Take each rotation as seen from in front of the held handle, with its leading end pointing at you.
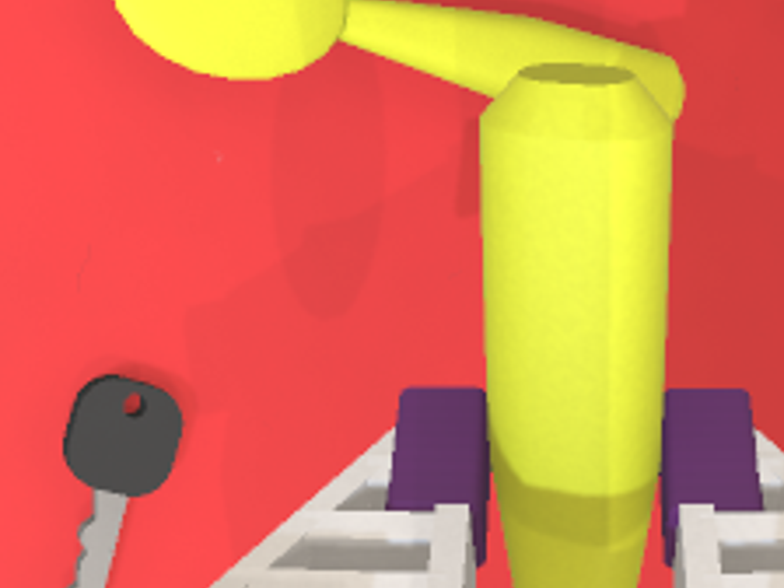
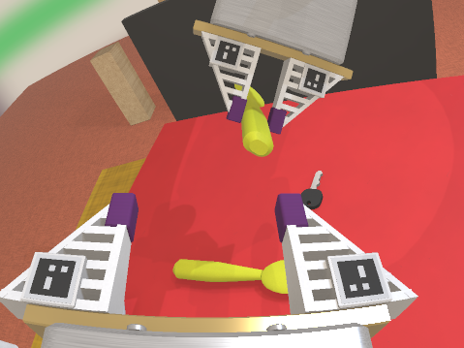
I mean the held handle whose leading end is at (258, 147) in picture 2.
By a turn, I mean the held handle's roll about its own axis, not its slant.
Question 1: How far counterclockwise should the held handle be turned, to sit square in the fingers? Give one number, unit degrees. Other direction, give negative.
16
